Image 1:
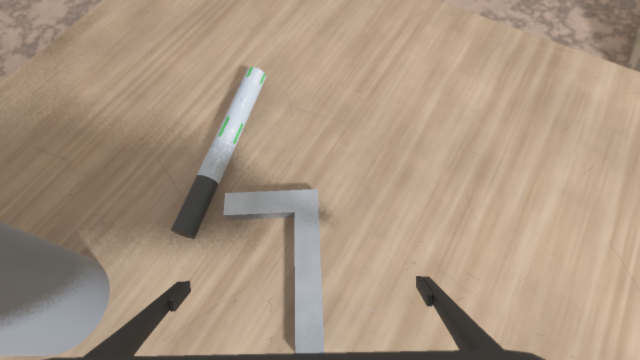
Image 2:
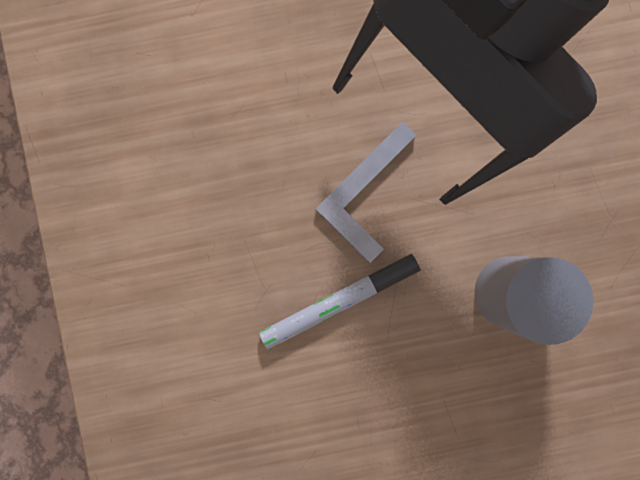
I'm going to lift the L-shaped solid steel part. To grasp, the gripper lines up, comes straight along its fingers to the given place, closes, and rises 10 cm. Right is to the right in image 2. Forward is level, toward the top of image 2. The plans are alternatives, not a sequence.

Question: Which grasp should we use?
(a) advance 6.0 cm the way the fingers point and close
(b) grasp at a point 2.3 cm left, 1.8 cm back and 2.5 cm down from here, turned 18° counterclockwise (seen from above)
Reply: (a)

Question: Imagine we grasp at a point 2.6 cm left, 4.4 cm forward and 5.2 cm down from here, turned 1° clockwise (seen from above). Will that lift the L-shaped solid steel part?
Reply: No

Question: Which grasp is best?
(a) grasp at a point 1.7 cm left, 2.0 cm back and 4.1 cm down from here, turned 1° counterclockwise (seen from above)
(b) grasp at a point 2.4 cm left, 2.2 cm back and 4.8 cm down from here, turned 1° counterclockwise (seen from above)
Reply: (b)
